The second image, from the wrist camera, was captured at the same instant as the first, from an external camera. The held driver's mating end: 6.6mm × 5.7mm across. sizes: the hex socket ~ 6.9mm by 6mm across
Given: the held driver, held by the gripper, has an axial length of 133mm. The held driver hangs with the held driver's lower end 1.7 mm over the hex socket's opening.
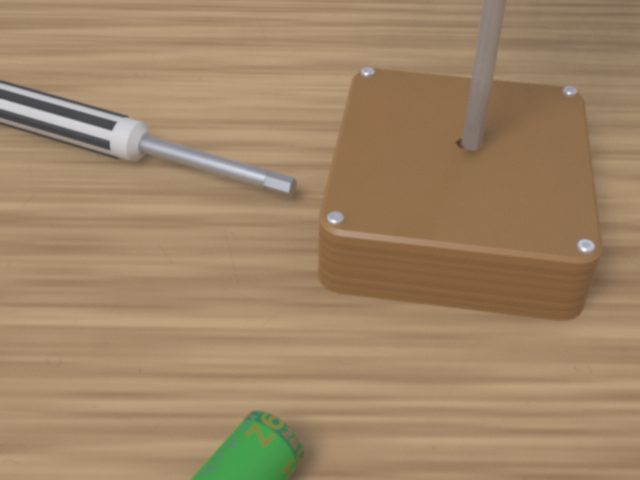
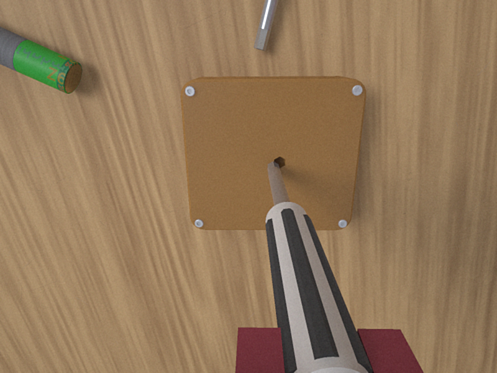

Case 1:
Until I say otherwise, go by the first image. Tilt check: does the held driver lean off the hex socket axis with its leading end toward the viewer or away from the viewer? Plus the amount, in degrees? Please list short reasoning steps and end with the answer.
If it were straight, the held driver would be seen about 54° from end-on
It's seen about 56° from end-on
Its tail end leans 56 - 54 = 2° away from the viewer, so its leading end points toward the viewer
Answer: toward, 2°
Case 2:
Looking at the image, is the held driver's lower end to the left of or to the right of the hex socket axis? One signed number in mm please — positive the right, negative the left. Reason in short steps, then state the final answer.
Leading end at (471, 146), hex socket at (465, 143)
Gap along the axis ≈ 1.7 mm
Pushed straight in, it lands at (470, 150)
Its miss has a component of 6.4 px to the right
Scale that way ≈ 3.01 px/mm
Offset = 6.4 / 3.01 = 2.1 mm
Answer: +2.1
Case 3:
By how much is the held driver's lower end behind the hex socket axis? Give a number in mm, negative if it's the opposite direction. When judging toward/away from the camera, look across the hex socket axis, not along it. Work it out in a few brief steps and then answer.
The first image: leading end at (471, 146), hex socket at (465, 143)
The second image: leading end at (272, 166), hex socket at (279, 162)
Let g be the gap along the axis, d the offset away from the first image's camera, and s the offset to the right in the first image
s ≈ 2.1 mm
In the first image it looks -0.8 mm out along the axis: 0.81 g + 0.58 d = -0.8
In the second image it looks -4.1 mm across the axis (right is positive): 0.95 d - 0.31 s = -4.1
Solving: g = 1.6 mm, d = -3.6 mm
Answer: -3.6
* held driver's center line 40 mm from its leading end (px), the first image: (488, 37)
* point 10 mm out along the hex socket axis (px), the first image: (469, 118)
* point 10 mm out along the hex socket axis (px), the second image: (281, 168)
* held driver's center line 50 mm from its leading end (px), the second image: (282, 205)
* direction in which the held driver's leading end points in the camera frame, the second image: [-0.01, -0.36, 0.93]
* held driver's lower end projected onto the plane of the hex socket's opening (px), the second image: (272, 165)
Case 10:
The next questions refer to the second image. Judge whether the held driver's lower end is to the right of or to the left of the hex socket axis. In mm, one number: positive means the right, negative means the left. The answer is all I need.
-4.1
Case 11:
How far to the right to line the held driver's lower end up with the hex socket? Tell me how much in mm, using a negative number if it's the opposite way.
+4.1
